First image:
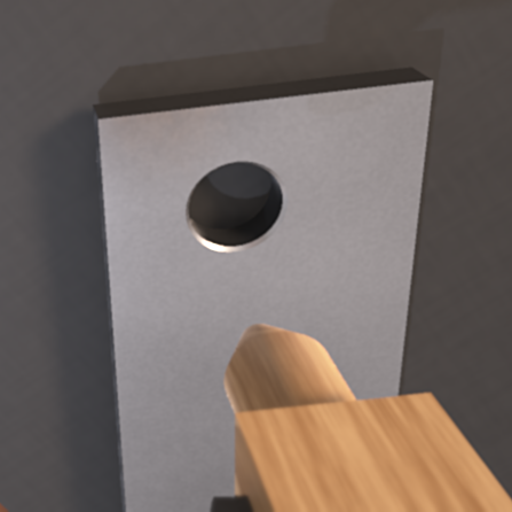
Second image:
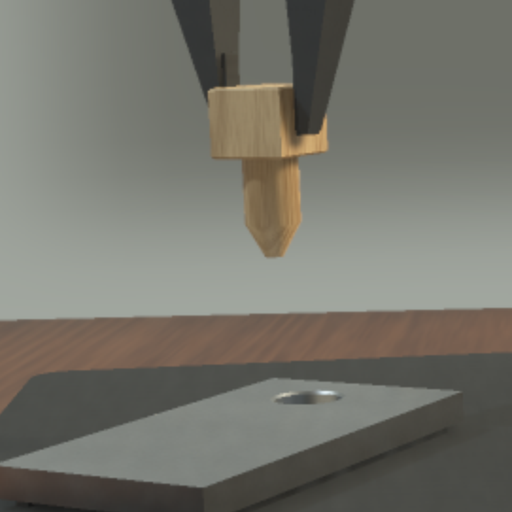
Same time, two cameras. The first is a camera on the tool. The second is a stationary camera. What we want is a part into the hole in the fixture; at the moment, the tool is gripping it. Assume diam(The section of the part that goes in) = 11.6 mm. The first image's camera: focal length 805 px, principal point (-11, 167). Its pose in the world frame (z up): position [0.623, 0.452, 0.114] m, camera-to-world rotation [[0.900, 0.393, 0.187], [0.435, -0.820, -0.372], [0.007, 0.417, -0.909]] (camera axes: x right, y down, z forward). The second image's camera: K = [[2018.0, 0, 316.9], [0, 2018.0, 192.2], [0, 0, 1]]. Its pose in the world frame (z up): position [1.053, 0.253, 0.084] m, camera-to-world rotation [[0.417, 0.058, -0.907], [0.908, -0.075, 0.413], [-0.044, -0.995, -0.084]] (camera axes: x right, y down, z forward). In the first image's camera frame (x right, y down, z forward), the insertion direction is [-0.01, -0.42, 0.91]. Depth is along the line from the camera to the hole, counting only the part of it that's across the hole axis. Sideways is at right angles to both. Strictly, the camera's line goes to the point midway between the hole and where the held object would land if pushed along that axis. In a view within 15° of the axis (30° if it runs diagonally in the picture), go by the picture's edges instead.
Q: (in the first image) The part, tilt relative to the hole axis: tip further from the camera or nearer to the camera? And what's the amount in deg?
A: 0 degrees

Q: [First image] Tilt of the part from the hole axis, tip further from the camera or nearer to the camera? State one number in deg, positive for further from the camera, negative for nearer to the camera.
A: 0

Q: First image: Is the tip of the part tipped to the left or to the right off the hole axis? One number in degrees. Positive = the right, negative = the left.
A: 0

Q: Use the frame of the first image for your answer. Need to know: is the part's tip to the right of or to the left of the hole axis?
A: Left

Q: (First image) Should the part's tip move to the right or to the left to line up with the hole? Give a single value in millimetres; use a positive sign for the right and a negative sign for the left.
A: 5.7
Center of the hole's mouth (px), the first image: (236, 207)
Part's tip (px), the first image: (257, 336)
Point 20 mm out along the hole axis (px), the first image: (281, 281)
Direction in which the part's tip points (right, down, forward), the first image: [-0.01, -0.42, 0.91]
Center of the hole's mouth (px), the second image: (307, 397)
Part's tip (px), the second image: (274, 256)
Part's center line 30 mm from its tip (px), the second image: (267, 109)
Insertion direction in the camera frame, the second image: [0.04, 1.00, 0.08]
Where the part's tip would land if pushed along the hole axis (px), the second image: (280, 396)
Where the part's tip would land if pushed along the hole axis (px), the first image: (197, 218)

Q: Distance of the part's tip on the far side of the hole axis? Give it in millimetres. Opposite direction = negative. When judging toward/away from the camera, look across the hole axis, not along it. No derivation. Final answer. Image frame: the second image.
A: 2.3

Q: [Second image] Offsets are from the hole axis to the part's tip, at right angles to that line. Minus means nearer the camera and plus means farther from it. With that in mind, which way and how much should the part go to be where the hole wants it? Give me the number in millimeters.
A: -2.3 mm
